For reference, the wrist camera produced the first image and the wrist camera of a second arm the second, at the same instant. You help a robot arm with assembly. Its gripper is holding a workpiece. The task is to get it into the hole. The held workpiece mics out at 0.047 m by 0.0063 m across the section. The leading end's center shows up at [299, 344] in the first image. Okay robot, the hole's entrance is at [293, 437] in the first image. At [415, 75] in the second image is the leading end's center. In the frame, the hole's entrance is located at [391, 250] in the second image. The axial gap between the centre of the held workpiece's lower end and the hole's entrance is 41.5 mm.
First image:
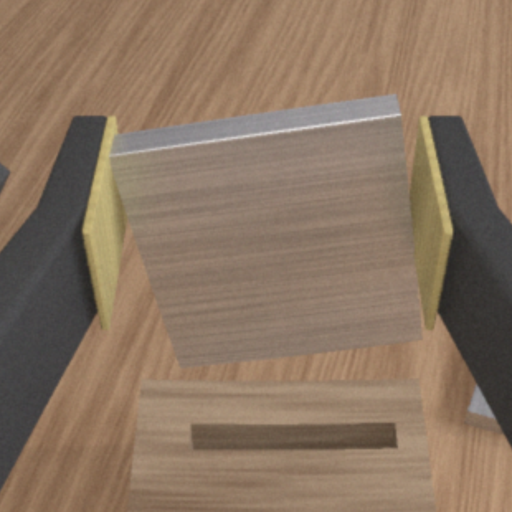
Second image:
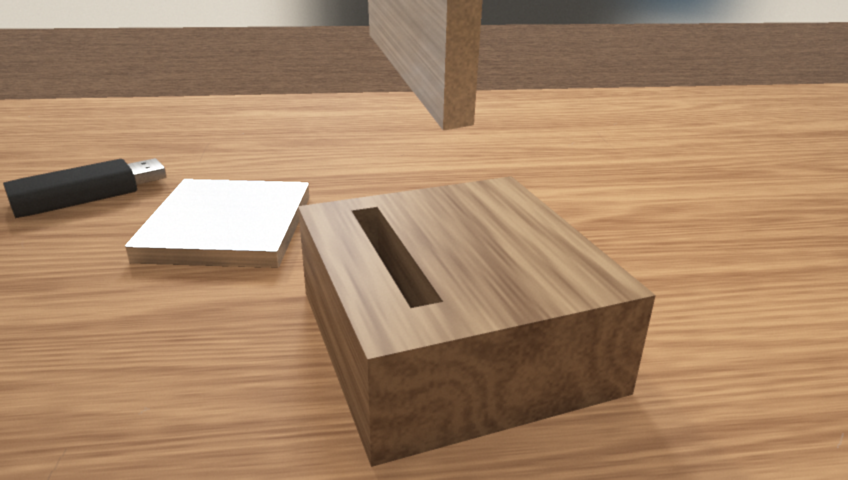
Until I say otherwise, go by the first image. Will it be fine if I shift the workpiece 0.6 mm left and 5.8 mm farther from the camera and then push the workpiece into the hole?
Not yet. Swing the workpiece's upper end 10° right and 3° closer to the camera, pivoting on its leading end. Then make that move, and push it straight in.
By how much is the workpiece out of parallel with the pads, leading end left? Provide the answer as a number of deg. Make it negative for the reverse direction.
-10
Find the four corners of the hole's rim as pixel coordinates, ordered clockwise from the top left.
[190, 423], [395, 422], [397, 448], [188, 449]
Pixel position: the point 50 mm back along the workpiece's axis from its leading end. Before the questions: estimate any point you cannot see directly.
[253, 130]
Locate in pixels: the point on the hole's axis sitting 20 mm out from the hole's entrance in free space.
[295, 386]
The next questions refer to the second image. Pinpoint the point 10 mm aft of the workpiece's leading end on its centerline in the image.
[415, 29]
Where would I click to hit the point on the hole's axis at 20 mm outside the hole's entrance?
[390, 173]
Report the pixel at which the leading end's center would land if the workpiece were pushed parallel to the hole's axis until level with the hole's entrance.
[414, 246]
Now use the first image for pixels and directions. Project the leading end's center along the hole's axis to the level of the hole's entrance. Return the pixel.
[294, 457]
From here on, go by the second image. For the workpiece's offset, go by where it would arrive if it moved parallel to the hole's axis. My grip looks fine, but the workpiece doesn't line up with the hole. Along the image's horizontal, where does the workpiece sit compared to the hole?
To the right of it.
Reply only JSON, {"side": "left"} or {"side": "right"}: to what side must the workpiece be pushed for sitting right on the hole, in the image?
{"side": "left"}
